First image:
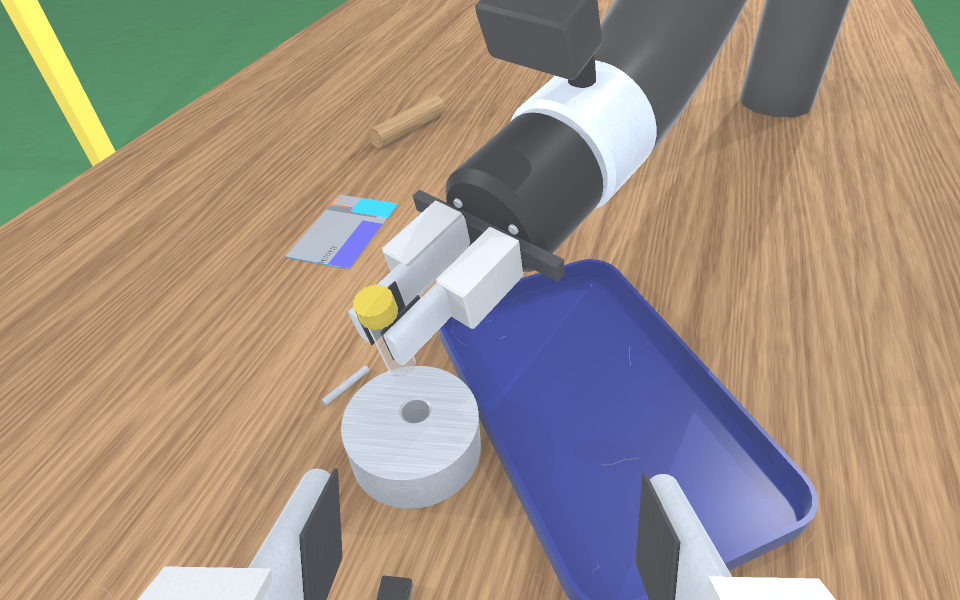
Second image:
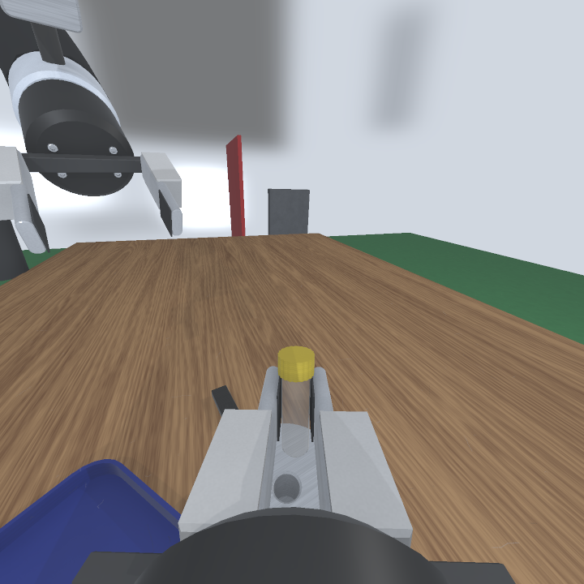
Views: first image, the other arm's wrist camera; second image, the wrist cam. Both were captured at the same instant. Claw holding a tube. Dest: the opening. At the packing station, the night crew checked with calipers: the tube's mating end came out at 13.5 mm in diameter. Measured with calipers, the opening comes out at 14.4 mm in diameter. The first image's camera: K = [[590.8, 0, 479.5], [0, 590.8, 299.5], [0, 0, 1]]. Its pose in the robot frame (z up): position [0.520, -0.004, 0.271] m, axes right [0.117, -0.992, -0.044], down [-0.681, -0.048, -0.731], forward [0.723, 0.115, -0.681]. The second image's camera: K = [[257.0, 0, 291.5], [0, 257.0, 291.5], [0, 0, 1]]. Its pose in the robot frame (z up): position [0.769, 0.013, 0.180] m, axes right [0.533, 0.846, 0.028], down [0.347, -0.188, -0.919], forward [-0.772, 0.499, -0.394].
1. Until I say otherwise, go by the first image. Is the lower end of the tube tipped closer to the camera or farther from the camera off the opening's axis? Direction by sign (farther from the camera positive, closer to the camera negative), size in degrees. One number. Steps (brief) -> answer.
Lower end at (402, 365)
50 mm back along its center line: (373, 301)
If it were straight, that would be at (386, 286)
The difference has a component of 9.9 px closer to the camera
At about 1.59 px/mm, that's 9.9 / 1.59 = 6.2 mm
Its tail end leans asin(6.2 / 50) = 7° that way, so its lower end points farther from the camera
=> 7

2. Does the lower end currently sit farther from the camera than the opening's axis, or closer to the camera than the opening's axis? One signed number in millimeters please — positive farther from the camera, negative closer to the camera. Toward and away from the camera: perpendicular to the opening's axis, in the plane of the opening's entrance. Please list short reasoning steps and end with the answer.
The first image: lower end at (402, 365), opening at (415, 409)
The second image: lower end at (295, 447), opening at (286, 486)
Let g be the gap along the axis, d the offset away from the first image's camera, and s the offset to the right in the first image
s ≈ -2.0 mm
In the first image it looks 21.8 mm out along the axis: 0.61 g + 0.79 d = 21.8
In the second image it looks 15.7 mm out along the axis: 0.5 g - 0.51 d - 0.7 s = 15.7
Solving: g = 31.7 mm, d = 3.1 mm
=> 3.1

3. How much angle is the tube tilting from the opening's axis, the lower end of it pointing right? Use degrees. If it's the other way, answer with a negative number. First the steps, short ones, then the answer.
Lower end at (402, 365)
50 mm back along its center line: (373, 301)
If it were straight, that would be at (386, 286)
The difference has a component of 15.6 px left
At about 2.45 px/mm, that's 15.6 / 2.45 = 6.4 mm
Its tail end leans asin(6.4 / 50) = 7° that way, so its lower end points right
=> 7

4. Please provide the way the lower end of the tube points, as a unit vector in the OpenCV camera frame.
[0.14, 0.61, 0.78]

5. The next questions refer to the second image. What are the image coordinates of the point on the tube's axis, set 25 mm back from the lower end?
(295, 402)

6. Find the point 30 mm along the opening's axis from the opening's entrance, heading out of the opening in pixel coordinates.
(287, 449)

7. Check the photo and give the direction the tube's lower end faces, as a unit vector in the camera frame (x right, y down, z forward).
[-0.01, 0.97, 0.23]

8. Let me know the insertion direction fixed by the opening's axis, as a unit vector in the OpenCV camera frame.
[-0.03, 0.92, 0.39]

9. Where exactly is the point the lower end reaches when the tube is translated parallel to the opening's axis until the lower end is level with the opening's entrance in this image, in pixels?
(293, 486)

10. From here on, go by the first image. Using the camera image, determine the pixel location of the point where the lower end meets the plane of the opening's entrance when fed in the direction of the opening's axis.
(410, 406)
